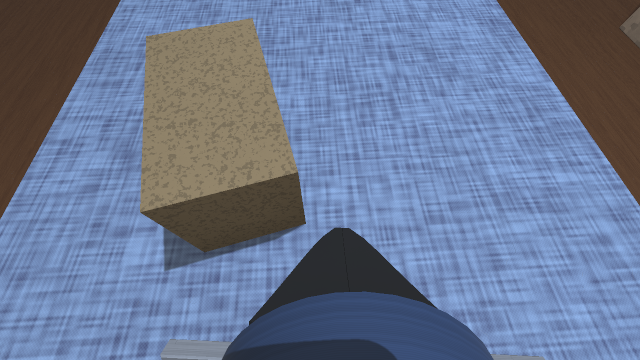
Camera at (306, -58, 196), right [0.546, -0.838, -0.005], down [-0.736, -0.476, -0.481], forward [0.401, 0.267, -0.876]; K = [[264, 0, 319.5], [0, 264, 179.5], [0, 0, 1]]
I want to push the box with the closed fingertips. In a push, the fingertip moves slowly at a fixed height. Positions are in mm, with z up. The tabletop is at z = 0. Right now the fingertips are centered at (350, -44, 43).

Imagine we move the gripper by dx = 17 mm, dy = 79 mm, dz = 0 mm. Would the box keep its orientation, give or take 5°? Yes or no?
Yes

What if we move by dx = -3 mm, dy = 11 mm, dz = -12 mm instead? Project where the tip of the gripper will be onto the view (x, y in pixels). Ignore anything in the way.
(322, 238)

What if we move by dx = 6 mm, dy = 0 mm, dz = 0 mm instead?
(346, 230)
